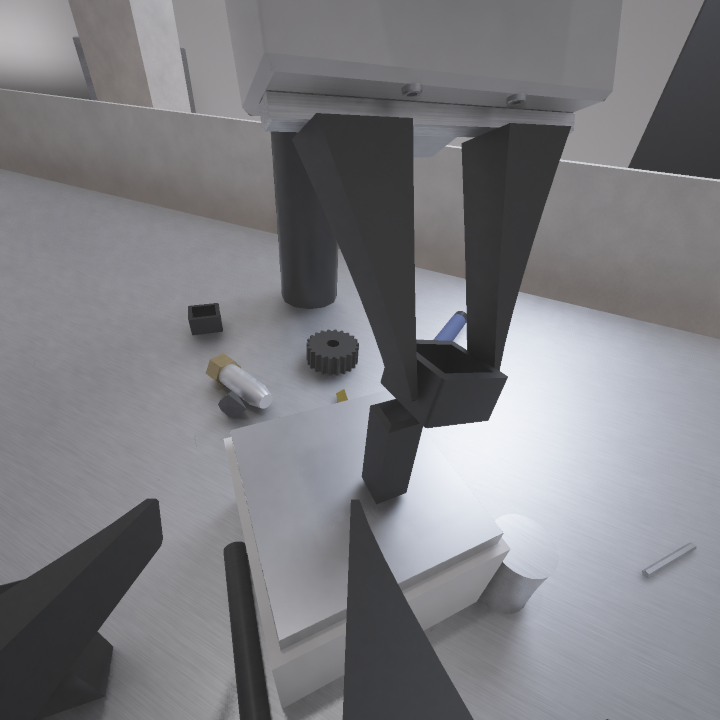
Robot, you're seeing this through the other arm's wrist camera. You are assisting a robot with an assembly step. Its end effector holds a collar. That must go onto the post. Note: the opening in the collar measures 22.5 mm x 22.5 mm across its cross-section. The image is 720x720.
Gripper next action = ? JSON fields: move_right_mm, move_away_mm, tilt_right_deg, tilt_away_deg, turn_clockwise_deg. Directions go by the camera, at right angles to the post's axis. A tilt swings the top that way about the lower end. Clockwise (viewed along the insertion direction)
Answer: {"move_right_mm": -12.1, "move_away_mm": -3.4, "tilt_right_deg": -6, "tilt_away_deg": -15, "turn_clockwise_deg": 1}
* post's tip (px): (397, 410)
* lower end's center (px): (432, 401)
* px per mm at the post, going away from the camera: 1.8
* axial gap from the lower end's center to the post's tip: 5 mm
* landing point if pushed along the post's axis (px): (430, 411)
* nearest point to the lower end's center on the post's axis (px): (399, 399)
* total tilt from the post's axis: 16°
